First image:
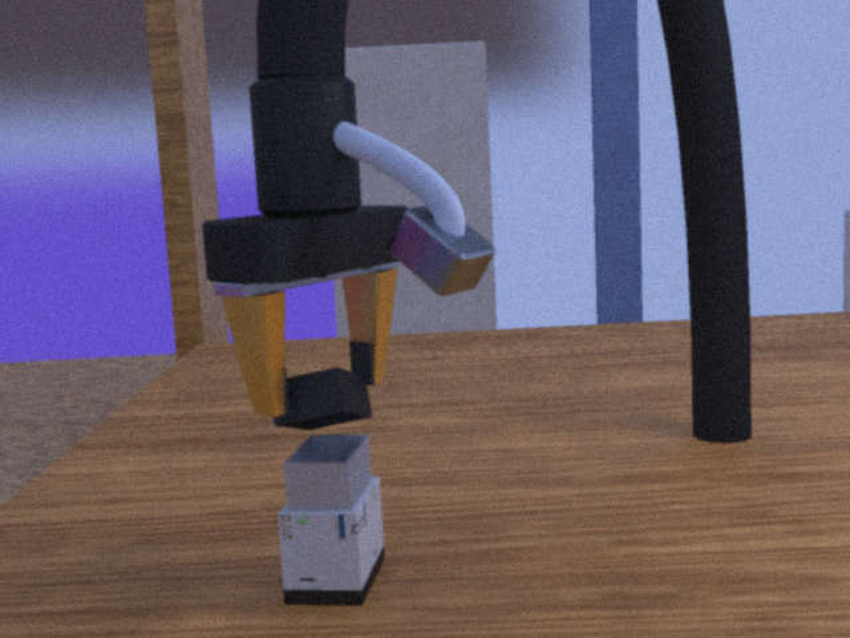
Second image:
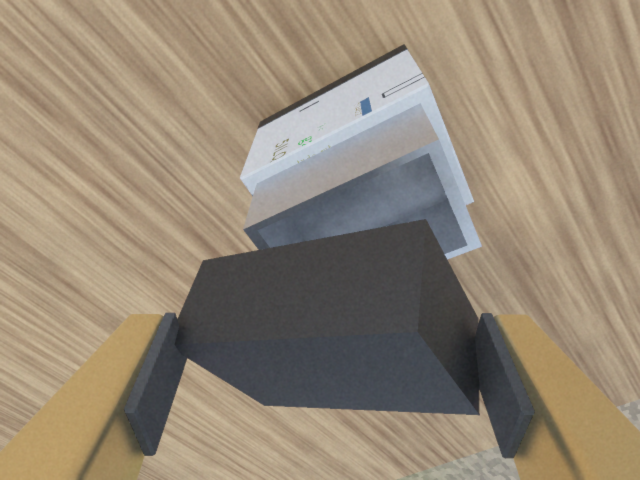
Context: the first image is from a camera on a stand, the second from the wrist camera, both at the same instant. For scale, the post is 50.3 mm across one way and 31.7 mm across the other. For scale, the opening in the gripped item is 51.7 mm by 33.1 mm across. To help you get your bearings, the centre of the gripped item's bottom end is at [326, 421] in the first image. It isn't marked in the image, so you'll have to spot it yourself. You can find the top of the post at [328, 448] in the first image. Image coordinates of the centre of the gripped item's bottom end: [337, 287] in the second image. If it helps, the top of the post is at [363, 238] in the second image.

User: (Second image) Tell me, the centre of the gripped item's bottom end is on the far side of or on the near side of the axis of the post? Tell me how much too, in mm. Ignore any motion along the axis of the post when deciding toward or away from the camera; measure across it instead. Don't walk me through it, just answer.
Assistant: far side, 5.5 mm
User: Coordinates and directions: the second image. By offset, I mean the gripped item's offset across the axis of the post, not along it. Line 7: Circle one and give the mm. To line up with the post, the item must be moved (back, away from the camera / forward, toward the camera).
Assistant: Forward, toward the camera, 5.5 mm
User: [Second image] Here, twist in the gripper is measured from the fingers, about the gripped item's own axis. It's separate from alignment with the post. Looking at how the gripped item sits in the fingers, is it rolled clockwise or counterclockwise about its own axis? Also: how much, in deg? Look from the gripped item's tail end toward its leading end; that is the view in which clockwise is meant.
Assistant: counterclockwise, 29 degrees
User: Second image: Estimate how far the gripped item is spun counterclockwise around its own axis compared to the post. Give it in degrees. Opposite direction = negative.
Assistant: -1
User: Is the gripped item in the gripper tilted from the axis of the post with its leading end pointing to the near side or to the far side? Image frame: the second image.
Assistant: near side
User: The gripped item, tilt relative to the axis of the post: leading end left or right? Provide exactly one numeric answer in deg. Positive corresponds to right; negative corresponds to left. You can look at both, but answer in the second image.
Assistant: 12
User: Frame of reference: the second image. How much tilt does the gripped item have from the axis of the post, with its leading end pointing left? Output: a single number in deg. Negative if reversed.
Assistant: -12
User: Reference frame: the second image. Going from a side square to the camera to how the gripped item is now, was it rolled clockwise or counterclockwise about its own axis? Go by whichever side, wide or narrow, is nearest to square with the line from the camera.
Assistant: counterclockwise
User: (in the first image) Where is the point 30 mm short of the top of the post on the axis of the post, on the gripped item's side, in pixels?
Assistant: [324, 390]
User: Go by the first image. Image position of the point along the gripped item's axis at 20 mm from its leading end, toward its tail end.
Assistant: [319, 383]
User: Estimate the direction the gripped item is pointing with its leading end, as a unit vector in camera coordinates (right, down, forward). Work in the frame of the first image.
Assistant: [0.19, 0.97, -0.18]
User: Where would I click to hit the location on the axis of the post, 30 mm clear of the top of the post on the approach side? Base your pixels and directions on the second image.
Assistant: [372, 327]
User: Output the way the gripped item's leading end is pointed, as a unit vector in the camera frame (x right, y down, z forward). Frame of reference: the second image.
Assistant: [0.20, -0.79, 0.58]
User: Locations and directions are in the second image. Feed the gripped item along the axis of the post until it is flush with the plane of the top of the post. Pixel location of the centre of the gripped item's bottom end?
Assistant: [337, 257]
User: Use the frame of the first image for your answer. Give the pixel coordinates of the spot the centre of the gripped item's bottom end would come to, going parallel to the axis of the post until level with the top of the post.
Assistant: [327, 443]
